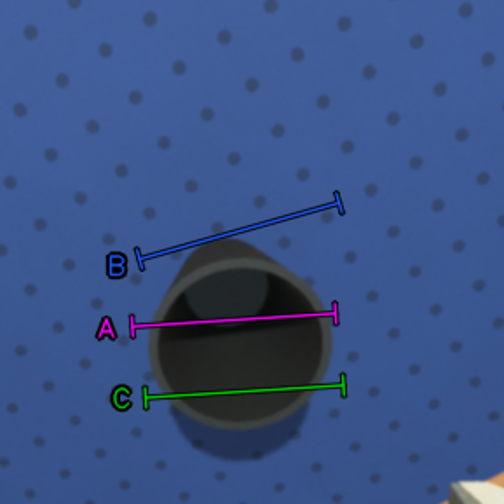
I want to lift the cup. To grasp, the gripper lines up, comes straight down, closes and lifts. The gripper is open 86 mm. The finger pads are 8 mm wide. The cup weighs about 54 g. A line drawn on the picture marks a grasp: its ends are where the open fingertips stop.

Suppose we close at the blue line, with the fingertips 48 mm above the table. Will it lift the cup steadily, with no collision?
No
